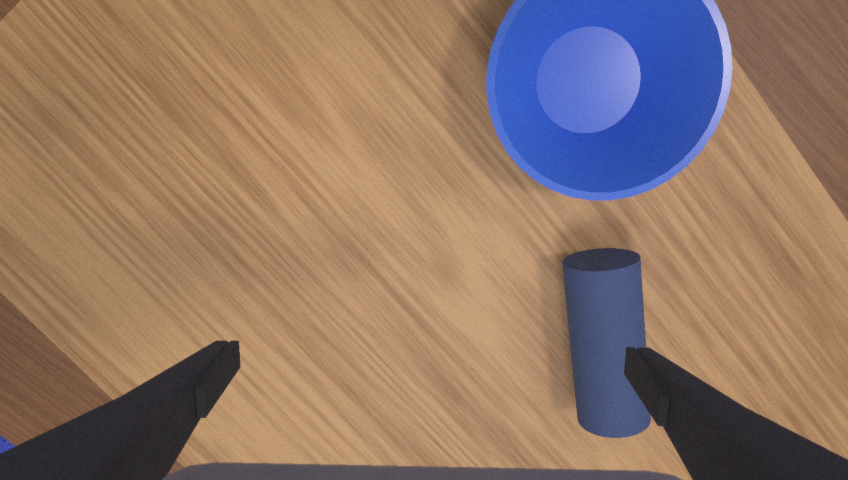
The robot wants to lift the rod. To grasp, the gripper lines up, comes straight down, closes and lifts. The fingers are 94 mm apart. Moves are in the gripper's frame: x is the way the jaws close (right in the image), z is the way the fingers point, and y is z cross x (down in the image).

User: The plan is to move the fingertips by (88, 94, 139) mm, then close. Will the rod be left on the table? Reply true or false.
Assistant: false

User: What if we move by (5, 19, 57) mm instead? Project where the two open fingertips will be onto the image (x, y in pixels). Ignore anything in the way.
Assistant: (309, 334) and (584, 338)

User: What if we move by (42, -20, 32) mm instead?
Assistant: (415, 245) and (744, 249)

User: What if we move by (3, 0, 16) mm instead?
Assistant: (267, 328) and (616, 334)

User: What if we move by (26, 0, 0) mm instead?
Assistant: (344, 357) and (730, 363)

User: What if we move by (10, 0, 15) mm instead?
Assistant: (294, 329) and (644, 335)

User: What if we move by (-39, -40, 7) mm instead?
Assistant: (80, 187) and (468, 192)
